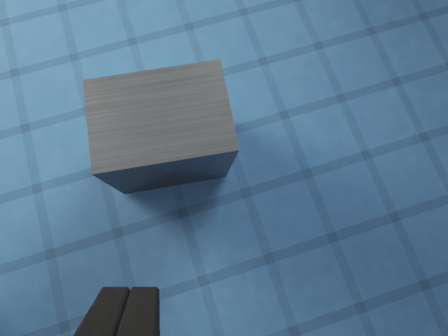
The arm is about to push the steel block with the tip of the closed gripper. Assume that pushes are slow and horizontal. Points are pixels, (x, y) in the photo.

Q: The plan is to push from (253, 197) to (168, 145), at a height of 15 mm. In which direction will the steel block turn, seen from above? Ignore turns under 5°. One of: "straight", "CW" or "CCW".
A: CCW
